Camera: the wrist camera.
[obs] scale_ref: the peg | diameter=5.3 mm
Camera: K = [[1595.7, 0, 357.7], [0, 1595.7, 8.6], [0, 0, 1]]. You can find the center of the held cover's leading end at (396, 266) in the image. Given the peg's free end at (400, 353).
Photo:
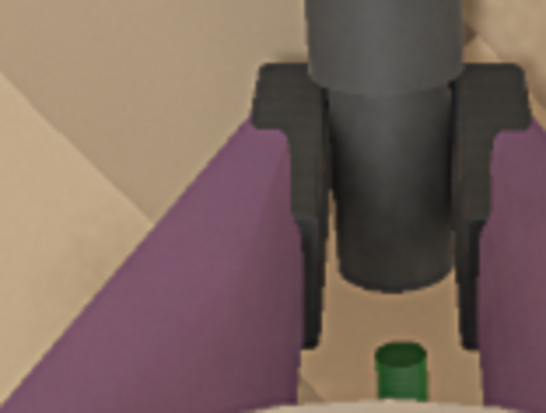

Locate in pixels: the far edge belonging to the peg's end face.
(400, 340)
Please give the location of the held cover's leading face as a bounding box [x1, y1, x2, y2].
[337, 240, 454, 295]
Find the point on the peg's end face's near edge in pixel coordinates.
(401, 367)
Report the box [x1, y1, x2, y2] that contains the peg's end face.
[374, 340, 426, 367]
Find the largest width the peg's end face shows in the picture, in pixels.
52
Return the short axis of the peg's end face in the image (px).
27
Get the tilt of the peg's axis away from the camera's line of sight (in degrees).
60
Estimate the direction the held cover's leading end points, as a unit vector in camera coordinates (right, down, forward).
[0.05, 0.95, 0.31]
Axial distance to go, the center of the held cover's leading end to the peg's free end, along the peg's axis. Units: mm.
8.3 mm
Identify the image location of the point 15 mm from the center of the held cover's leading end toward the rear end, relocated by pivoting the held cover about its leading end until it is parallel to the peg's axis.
(389, 129)
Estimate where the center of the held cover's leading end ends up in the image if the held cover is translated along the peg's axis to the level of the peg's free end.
(399, 339)
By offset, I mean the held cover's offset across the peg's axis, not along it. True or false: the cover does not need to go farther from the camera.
True
